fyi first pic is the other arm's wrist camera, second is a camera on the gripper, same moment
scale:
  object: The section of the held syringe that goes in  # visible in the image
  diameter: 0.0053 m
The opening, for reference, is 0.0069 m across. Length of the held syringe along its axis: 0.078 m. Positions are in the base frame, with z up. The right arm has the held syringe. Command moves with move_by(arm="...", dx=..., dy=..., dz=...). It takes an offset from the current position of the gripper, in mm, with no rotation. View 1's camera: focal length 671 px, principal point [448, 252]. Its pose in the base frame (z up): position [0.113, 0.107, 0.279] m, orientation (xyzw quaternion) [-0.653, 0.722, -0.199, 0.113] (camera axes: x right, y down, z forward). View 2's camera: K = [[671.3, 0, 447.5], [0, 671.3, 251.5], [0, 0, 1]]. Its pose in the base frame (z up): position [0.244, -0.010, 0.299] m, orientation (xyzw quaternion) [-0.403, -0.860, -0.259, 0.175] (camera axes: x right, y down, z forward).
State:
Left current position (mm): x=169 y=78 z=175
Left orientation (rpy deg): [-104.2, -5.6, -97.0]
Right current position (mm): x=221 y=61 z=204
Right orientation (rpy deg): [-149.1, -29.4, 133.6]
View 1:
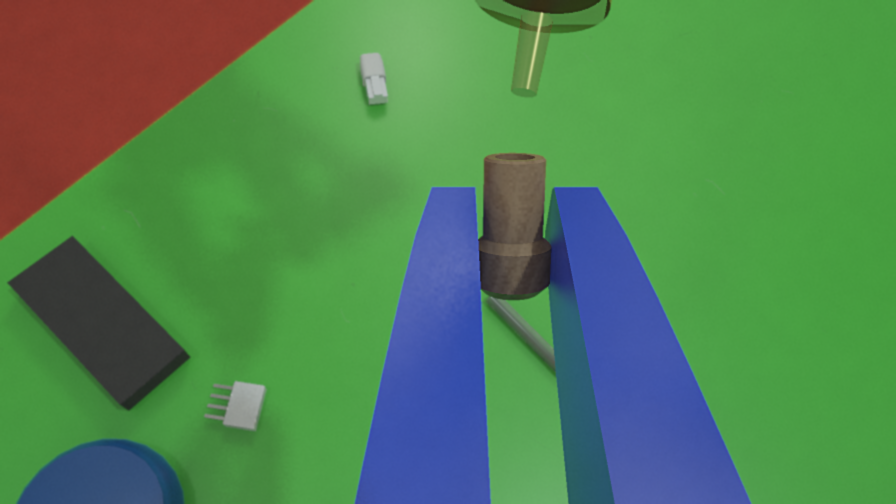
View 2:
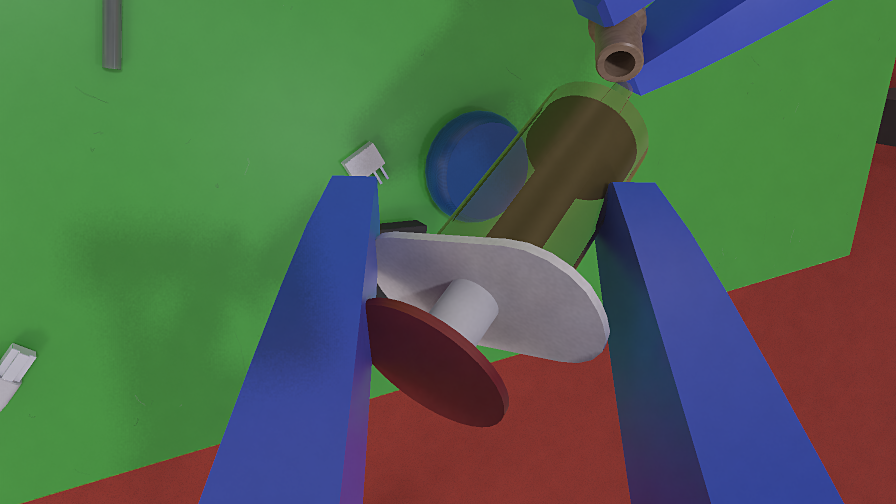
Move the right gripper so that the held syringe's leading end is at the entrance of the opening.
move_by(arm="right", dx=-7, dy=1, dz=-8)
